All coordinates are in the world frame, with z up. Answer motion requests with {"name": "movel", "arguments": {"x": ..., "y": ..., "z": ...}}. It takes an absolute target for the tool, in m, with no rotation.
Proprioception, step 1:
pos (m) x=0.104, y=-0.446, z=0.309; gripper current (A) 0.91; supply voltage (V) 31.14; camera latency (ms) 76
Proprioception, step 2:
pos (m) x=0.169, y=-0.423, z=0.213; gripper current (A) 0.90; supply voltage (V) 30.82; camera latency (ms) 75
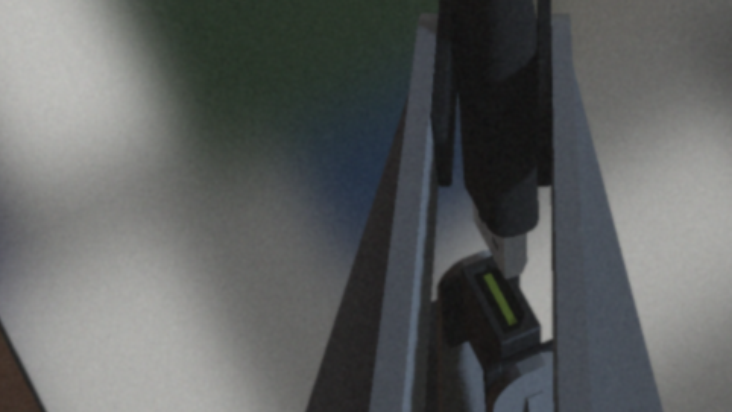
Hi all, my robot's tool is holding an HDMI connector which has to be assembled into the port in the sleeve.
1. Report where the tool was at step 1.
x=0.104, y=-0.446, z=0.309
